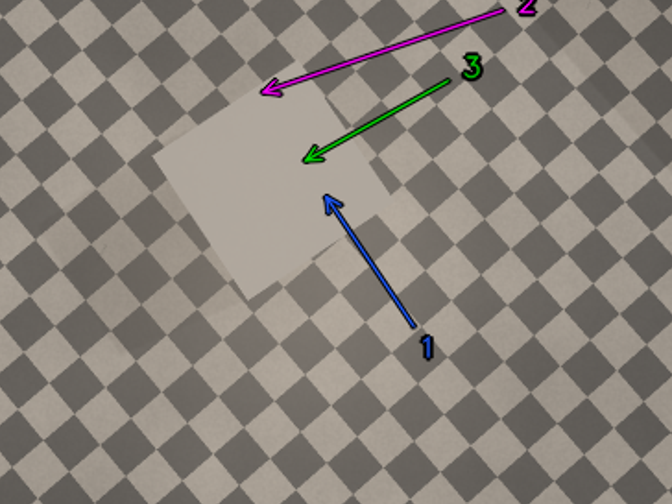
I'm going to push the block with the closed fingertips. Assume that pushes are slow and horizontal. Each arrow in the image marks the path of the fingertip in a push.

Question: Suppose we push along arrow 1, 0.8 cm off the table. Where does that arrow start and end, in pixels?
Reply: From (413, 326) to (326, 197)

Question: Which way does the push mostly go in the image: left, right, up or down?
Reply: up

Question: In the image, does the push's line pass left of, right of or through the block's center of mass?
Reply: Right of it

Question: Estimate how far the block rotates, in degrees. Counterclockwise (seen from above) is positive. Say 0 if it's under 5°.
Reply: 33
